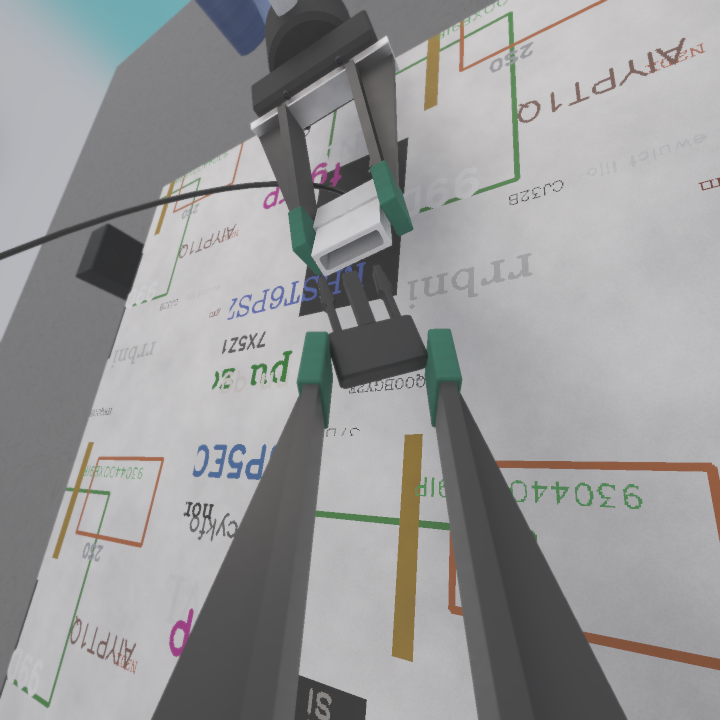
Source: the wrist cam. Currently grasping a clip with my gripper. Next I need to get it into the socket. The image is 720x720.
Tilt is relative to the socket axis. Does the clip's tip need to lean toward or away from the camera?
It needs to lean away from the camera.
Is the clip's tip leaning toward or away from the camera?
It's leaning toward the camera.
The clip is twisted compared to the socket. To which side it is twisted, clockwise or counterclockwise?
Clockwise
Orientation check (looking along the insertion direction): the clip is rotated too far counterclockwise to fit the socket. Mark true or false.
False
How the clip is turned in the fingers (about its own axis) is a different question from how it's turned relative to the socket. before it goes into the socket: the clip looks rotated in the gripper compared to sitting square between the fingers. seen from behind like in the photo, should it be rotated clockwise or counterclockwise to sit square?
counterclockwise
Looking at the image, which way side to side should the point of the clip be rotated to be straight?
Right
